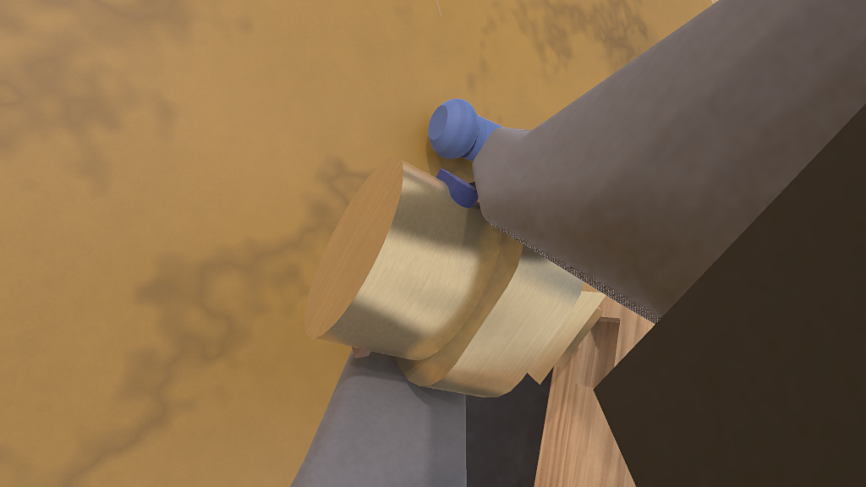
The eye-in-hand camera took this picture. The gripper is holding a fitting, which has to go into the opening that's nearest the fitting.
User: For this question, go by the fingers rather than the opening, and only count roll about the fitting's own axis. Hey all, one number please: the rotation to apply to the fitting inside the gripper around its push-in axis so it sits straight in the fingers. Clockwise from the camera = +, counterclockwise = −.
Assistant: 6.2°

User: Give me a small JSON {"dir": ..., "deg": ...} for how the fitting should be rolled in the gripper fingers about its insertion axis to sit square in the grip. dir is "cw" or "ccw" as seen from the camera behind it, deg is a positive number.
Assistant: {"dir": "cw", "deg": 6.2}

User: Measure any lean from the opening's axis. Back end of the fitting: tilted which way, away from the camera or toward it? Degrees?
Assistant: Toward the camera, 2.1°

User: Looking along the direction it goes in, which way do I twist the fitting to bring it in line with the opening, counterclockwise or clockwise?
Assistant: Twist it 31.5° counterclockwise.

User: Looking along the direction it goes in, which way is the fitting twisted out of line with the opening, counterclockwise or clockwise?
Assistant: It's twisted 31.5° clockwise out of line.

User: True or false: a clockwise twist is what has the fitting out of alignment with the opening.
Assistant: True

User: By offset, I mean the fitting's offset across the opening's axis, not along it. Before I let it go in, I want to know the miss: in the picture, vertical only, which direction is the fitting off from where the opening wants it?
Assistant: Up

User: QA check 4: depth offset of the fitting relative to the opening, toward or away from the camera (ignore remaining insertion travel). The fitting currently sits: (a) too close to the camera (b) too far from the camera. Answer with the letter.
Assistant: b

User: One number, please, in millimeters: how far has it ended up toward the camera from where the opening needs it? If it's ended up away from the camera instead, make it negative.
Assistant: -2.8 mm
